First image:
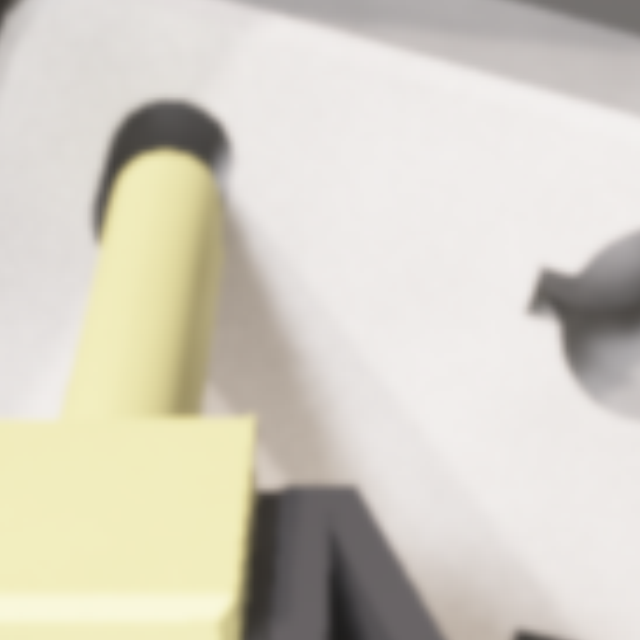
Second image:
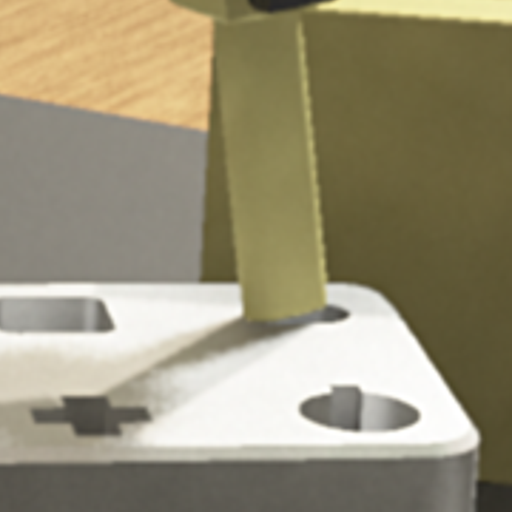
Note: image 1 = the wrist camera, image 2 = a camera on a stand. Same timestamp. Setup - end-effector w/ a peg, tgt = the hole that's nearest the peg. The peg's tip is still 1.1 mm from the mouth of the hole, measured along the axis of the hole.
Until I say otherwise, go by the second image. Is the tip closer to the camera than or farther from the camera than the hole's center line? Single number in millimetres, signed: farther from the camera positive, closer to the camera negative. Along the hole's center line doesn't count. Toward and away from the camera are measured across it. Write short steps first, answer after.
The second image: tip at [285, 309], hole at [300, 313]
The first image: tip at [169, 229], hole at [162, 189]
Let g be the gap along the axis, d the offset away from the second image's camera, and s the offset to the right in the second image
s ≈ -2.5 mm
In the second image it looks 0.4 mm out along the axis: 0.95 g + 0.31 d = 0.4
In the first image it looks 0.7 mm across the axis (right is positive): -0.9 d + 0.43 s = 0.7
Solving: g = 1.1 mm, d = -2.0 mm
So: -2.0

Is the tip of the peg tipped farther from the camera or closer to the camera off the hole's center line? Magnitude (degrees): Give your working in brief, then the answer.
If it were straight, the peg would be seen about 72° from end-on
It's seen about 72° from end-on
Its tail end leans 72 - 72 = 0°
So: 0°

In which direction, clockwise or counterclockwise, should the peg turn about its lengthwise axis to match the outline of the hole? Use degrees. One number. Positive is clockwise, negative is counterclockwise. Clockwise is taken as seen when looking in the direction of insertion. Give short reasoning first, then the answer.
Across its tip, its midline runs from [246, 319] to [323, 299]
Matched to the hole, that would run from [241, 316] to [328, 303]
So it's rolled about 18° counterclockwise
So: 18
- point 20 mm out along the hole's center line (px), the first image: [160, 262]
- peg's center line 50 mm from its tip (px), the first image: [108, 547]
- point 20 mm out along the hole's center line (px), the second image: [308, 192]
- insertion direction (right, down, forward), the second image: [-0.06, 0.95, 0.31]
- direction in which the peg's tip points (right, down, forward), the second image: [0.09, 0.95, 0.30]
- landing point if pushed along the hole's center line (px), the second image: [284, 316]
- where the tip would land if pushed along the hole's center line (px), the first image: [169, 225]

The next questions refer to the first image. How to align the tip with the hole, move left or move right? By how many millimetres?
left, 0.7 mm
